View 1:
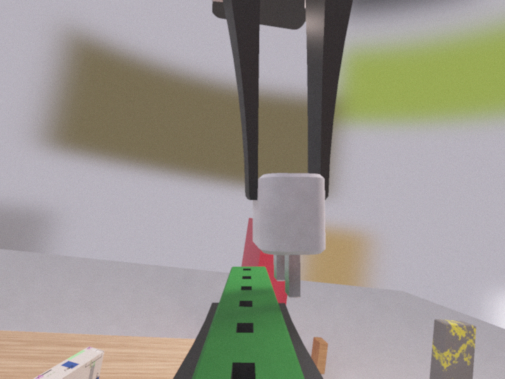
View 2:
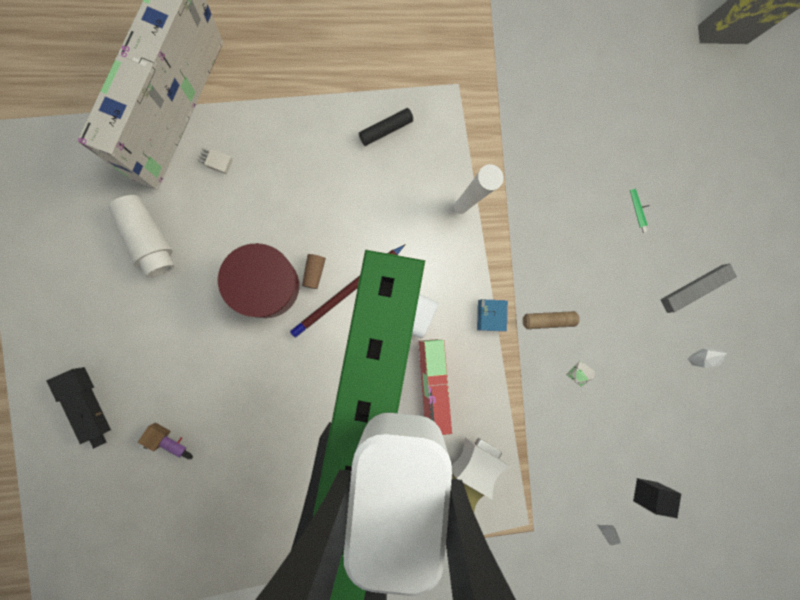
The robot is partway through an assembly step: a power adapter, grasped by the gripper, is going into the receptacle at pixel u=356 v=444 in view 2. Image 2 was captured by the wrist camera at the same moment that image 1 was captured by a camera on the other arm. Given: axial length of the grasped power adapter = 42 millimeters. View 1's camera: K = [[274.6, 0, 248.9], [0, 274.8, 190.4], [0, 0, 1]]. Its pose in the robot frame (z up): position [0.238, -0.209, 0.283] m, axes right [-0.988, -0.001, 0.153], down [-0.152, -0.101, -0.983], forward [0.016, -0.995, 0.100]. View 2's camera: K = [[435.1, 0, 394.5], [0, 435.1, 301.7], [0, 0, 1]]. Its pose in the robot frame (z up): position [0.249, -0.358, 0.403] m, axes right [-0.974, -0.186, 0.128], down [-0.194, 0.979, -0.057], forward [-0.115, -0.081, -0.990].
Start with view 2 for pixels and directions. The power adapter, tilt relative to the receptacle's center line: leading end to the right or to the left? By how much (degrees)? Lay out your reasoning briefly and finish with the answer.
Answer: Leading end at (400, 459)
30 mm back along its center line: (398, 495)
If it were straight, that would be at (399, 491)
The difference has a component of 1.0 px to the left
At about 3.85 px/mm, that's 1.0 / 3.85 = 0.3 mm
Its rear end leans asin(0.3 / 30) = 1° that way, so its leading end points to the right
Answer: right, 1°

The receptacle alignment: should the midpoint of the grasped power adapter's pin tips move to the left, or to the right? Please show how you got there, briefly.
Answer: Leading end at (400, 459), receptacle at (356, 444)
Gap along the axis ≈ 3.5 mm
Pushed straight in, it lands at (400, 456)
Its miss has a component of 44.1 px to the right
Scale that way ≈ 2.96 px/mm
Offset = 44.1 / 2.96 = 14.9 mm
Answer: left

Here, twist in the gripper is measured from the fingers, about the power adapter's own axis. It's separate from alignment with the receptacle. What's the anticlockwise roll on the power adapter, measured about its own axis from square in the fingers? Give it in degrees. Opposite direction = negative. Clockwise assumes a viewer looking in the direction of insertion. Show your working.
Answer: Across its leading end, its midline runs from (394, 458) to (406, 460)
Square in the fingers, that would run from (394, 458) to (406, 459)
So it's rolled about 1° clockwise
Answer: -1

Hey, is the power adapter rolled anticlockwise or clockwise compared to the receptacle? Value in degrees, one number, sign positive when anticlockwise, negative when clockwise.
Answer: 5

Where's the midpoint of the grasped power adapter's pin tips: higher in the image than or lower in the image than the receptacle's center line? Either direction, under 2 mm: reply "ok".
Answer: lower

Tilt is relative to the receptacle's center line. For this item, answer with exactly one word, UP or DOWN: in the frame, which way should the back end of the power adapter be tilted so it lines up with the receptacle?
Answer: UP

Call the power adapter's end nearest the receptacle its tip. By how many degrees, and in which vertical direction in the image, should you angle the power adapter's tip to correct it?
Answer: 2° down
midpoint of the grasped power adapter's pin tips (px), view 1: (285, 286)
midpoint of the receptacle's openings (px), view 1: (246, 295)
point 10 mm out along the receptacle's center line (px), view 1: (246, 269)
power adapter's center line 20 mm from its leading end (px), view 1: (285, 234)
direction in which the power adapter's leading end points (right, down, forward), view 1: [0.00, 1.00, -0.06]
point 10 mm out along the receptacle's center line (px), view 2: (353, 451)
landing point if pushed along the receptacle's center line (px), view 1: (285, 296)
